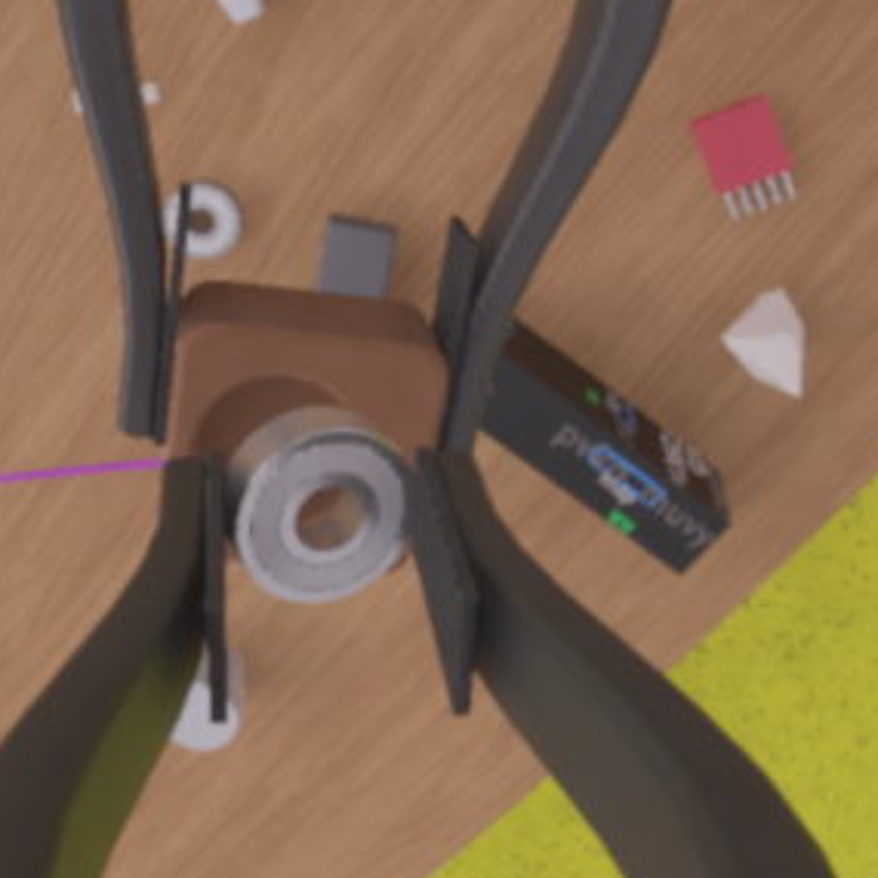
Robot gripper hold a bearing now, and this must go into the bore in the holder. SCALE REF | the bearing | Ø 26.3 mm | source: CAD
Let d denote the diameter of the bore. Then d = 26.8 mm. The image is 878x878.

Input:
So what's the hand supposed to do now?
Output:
Swing the bearing's rear end 16 degrees left, pivoting on its leading end. Shift the bearing 4.0 mm left and 6.9 mm away from the camera. Then guide it straight in.
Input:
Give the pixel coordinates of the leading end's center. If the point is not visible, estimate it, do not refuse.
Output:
(309, 493)
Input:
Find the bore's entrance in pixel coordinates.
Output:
(277, 455)
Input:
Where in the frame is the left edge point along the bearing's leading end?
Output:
(219, 516)
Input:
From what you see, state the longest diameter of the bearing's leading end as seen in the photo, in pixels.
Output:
187
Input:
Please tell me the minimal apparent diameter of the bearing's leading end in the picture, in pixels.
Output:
157
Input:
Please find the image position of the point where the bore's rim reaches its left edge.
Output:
(194, 465)
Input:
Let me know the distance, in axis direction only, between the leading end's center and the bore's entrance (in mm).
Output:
27.0
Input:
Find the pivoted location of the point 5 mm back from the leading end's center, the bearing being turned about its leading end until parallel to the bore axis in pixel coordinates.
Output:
(311, 510)
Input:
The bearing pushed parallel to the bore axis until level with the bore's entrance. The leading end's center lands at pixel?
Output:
(298, 413)
